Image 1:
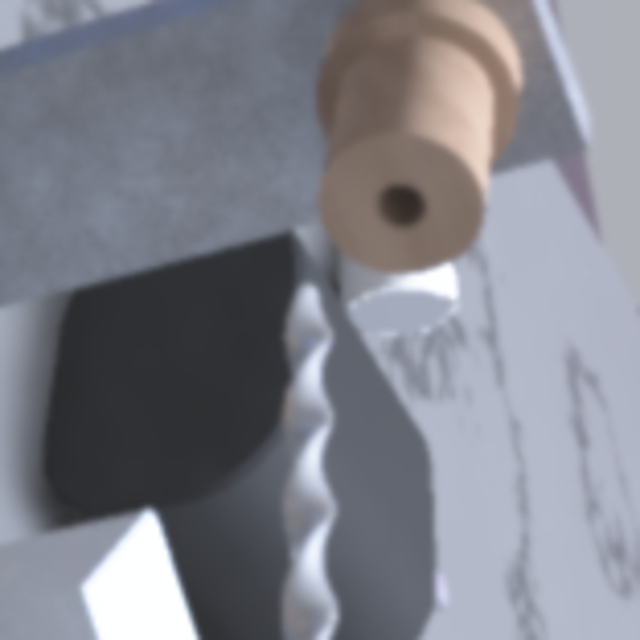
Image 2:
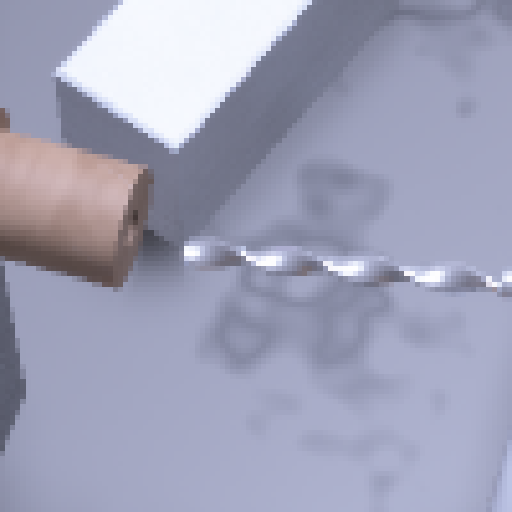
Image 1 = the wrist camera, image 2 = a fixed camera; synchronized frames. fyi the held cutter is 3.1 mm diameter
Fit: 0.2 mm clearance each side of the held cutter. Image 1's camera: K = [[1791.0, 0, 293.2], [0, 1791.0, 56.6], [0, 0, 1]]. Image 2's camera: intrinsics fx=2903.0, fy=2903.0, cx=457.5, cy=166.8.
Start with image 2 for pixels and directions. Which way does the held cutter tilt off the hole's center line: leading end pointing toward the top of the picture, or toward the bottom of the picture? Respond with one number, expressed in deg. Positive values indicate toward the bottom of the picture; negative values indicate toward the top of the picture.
9

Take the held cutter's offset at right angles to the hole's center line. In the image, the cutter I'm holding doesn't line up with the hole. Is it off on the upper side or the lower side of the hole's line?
lower

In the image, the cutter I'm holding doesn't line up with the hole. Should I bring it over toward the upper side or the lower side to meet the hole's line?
upper

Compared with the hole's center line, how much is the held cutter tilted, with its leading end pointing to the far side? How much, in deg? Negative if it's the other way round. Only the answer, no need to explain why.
1

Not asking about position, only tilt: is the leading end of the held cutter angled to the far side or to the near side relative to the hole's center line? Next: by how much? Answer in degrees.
Far side, 1 deg

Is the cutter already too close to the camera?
No

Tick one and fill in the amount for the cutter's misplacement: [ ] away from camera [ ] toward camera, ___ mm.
Away from camera, 8 mm
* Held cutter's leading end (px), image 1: (308, 300)
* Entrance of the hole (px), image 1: (401, 205)
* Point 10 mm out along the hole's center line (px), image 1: (389, 286)
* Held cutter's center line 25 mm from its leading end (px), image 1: (309, 580)
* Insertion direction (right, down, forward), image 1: [0.13, -0.45, 0.88]
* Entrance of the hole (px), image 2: (132, 228)
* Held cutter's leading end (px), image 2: (186, 251)
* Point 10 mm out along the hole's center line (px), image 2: (234, 254)
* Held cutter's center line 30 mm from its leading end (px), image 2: (494, 282)
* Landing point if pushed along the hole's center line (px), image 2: (146, 240)
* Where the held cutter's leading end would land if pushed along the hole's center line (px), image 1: (315, 268)

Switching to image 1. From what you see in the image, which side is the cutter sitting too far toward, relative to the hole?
The left

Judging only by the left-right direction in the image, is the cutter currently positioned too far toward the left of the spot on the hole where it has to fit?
Yes

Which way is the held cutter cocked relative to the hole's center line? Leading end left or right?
Left
